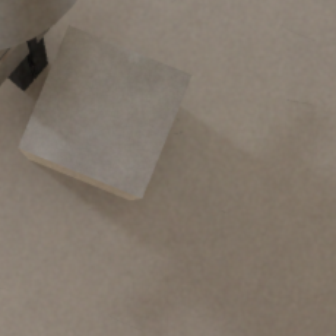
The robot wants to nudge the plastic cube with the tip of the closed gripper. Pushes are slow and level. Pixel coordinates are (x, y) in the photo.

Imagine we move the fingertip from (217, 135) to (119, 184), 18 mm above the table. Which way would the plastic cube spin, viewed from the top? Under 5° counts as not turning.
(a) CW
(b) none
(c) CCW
a
